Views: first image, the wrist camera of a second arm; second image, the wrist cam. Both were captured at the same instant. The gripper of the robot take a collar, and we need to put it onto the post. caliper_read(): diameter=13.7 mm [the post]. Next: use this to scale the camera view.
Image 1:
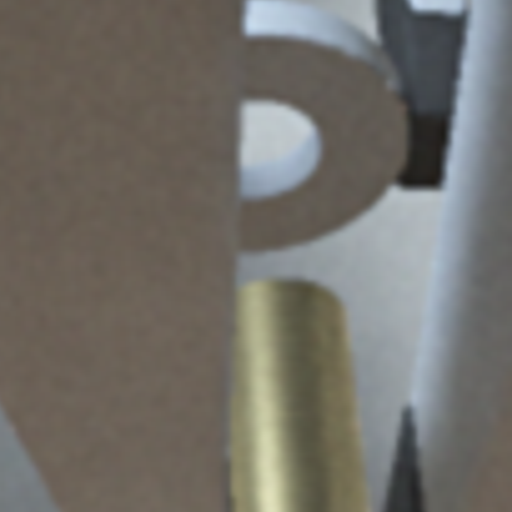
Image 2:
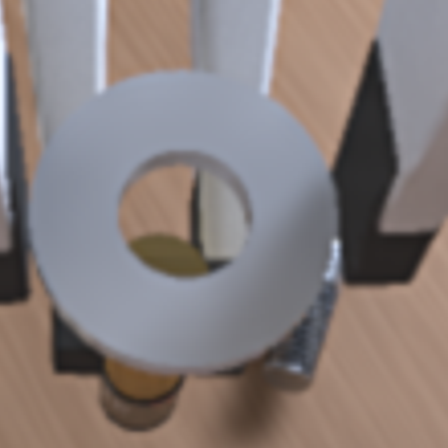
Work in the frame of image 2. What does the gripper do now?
Move the collar 1.6 mm left and 1.0 mm down in the image. Then guide it straight on.
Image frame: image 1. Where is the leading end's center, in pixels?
[251, 151]
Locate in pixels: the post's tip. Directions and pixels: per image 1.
[280, 322]
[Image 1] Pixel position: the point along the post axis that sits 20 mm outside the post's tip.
[268, 182]
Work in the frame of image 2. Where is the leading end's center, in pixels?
[181, 227]
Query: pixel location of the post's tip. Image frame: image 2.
[158, 283]
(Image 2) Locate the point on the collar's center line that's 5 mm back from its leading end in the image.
[184, 214]
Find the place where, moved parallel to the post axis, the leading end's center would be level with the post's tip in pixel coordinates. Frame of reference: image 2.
[170, 276]
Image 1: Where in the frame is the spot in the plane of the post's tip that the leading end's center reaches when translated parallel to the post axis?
[265, 316]
